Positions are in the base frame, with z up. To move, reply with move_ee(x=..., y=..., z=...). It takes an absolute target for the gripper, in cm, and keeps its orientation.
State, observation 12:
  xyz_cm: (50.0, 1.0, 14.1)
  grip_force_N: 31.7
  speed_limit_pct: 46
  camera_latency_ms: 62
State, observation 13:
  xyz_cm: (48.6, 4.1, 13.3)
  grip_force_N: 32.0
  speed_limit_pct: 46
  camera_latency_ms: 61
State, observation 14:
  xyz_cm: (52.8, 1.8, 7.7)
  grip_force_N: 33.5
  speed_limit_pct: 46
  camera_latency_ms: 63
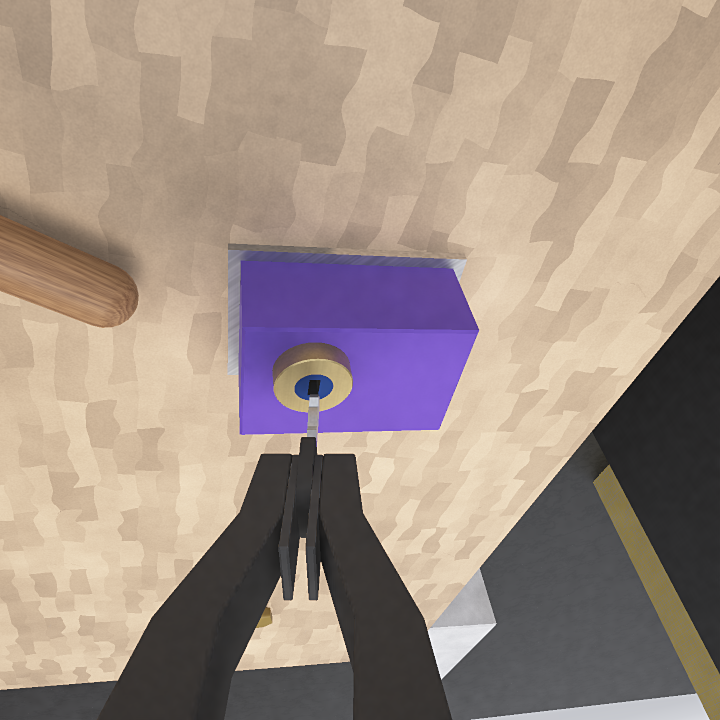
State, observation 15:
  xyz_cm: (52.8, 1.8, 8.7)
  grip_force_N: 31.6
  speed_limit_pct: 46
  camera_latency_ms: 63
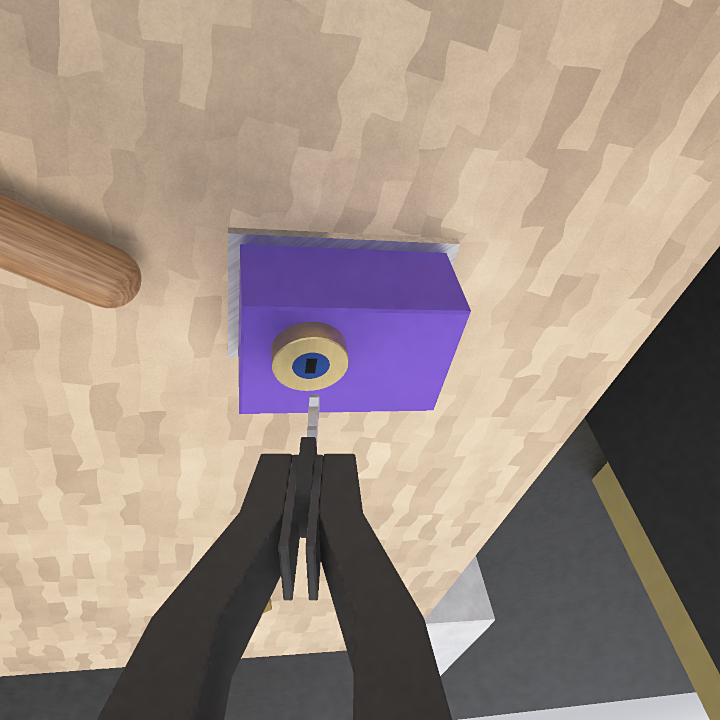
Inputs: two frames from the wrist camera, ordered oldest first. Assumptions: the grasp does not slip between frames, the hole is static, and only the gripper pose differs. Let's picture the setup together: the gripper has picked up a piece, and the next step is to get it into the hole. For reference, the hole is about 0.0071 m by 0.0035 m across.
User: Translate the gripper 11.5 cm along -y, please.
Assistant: move_ee(x=52.8, y=-9.7, z=8.7)
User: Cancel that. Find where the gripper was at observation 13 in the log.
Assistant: (48.6, 4.1, 13.3)
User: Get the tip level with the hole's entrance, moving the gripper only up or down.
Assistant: move_ee(x=52.8, y=1.8, z=7.5)
